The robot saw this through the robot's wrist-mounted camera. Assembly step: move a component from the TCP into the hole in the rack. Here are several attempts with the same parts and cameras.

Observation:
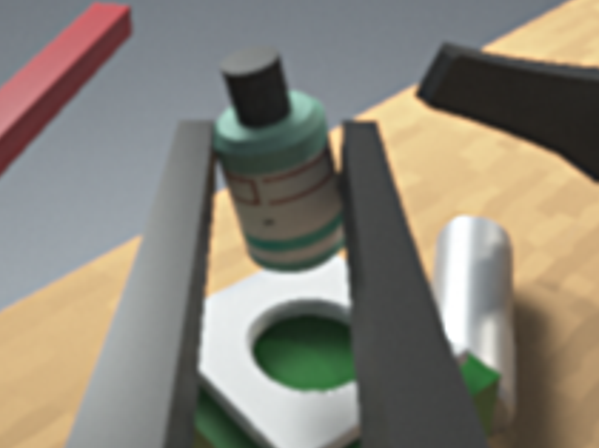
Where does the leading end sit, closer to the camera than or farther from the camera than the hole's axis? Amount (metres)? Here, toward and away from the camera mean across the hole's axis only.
Farther, 0.006 m
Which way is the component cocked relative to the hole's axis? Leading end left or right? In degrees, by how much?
Right, 13 degrees
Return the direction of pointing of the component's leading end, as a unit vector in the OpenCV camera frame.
[0.24, 0.82, 0.52]

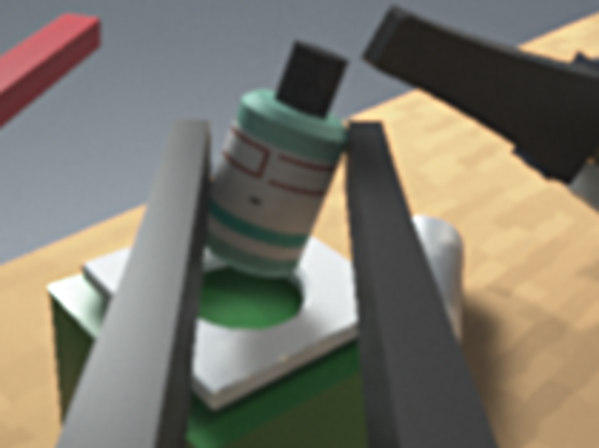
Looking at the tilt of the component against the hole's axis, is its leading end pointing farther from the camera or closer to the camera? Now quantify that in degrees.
Closer, 12 degrees
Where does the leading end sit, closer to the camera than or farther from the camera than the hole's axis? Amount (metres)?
Closer, 0.003 m
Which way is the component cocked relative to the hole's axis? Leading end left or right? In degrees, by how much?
Left, 17 degrees
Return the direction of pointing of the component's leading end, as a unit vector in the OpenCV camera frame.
[-0.34, 0.90, 0.26]

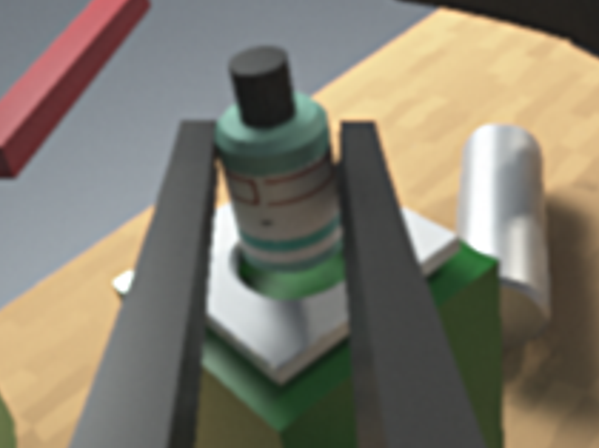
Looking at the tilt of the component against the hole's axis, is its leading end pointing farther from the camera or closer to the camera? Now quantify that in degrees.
0 degrees
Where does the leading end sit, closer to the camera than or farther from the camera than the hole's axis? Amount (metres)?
Farther, 0.001 m
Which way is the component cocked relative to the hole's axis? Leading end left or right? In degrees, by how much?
0 degrees
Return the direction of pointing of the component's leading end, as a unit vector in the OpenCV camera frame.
[0.17, 0.82, 0.55]

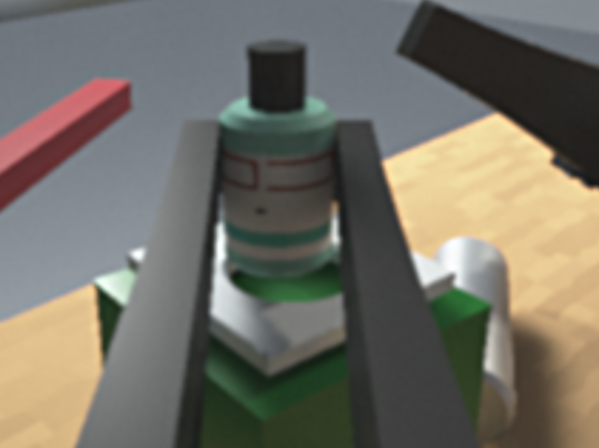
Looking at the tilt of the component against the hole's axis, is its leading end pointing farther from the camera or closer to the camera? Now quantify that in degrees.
Closer, 3 degrees
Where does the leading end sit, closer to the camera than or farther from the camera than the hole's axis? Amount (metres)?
Closer, 0.002 m
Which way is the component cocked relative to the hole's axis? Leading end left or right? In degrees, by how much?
Right, 1 degree
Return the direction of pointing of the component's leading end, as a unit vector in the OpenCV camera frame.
[0.01, 0.94, 0.34]

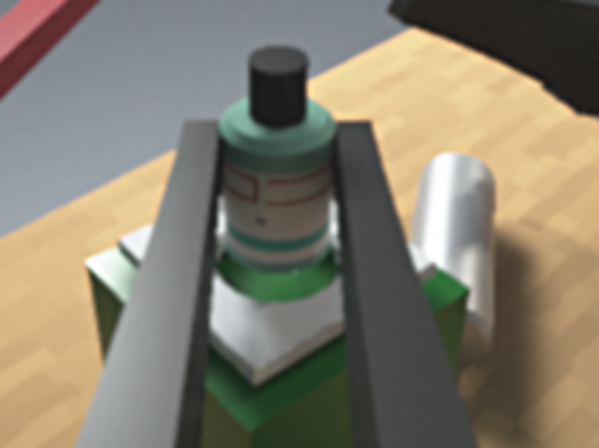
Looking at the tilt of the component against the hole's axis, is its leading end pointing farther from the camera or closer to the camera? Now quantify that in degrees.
0 degrees
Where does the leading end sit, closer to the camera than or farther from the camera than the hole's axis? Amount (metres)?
0.000 m
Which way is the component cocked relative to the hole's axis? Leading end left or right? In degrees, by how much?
0 degrees
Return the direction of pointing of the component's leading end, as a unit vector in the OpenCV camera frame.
[0.01, 0.82, 0.57]
